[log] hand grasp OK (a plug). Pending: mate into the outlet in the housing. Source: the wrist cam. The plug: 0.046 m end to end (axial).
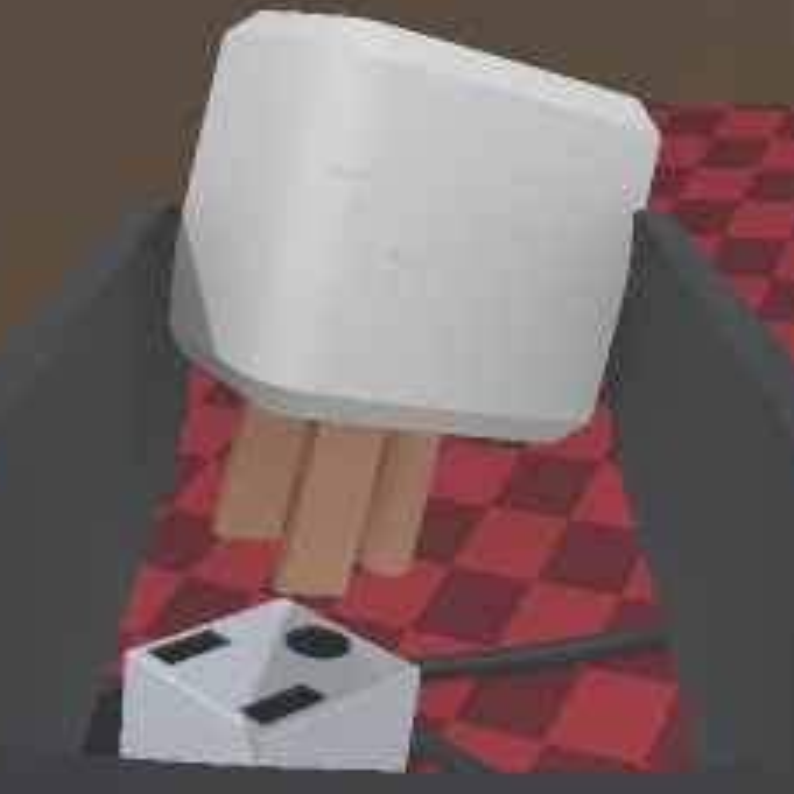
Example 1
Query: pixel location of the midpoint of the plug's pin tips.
(326, 567)
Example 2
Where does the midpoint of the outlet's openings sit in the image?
(275, 659)
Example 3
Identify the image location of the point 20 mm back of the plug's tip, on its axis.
(378, 352)
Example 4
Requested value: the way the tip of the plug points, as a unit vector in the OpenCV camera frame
[-0.23, 0.97, 0.05]
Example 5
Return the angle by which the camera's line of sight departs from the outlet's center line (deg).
61
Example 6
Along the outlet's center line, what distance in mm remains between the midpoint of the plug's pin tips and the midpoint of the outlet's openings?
12.0 mm
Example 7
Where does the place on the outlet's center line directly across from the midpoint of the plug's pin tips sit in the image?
(287, 546)
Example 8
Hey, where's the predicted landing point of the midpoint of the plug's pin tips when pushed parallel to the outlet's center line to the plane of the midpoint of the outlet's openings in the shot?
(312, 681)
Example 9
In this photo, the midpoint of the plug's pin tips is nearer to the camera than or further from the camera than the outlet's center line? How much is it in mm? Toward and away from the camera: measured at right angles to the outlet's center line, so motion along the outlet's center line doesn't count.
3.5 mm nearer
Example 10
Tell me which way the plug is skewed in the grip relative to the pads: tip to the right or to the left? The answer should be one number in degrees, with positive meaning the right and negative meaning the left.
-12
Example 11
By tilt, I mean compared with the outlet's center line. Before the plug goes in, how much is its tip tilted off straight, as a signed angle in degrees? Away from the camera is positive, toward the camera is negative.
-7°
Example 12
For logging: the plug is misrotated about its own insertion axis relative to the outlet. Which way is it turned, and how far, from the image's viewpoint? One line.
clockwise 19 degrees
